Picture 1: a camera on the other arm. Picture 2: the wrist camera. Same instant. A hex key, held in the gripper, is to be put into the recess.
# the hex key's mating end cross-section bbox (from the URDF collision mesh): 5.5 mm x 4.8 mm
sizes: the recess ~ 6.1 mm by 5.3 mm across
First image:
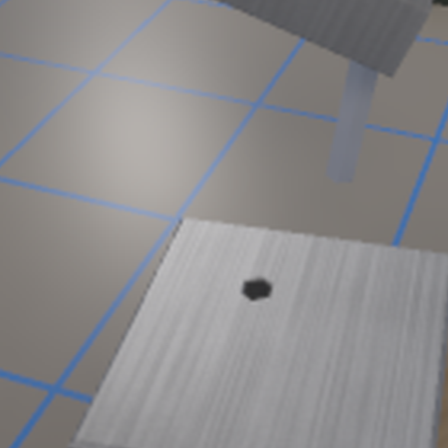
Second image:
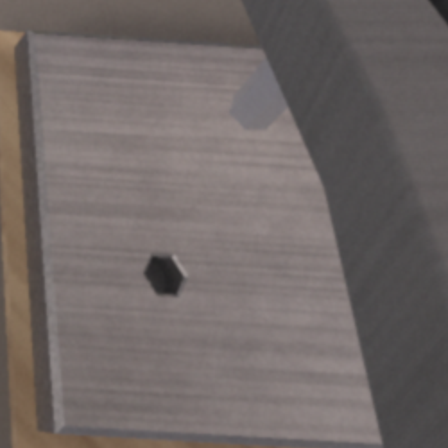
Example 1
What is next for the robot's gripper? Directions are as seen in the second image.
Swing the hex key's back end 9.7° down in the image, pivoting on its tip. Twist it 3.0° clockwise, as seen from its back end. Move the hex key 15 mm down in the image and 7 mm towards the camera. Then push it straight in.
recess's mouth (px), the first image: x=256, y=288
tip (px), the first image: x=339, y=175
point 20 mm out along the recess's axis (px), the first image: x=251, y=212
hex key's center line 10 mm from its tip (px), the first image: x=350, y=127
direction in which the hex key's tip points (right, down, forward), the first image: [-0.18, 0.79, 0.58]
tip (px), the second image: x=249, y=113
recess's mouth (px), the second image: x=165, y=274
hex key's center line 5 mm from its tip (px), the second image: x=264, y=96
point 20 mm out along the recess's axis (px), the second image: x=225, y=258
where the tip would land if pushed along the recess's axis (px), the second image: x=154, y=166
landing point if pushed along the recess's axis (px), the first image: x=337, y=301
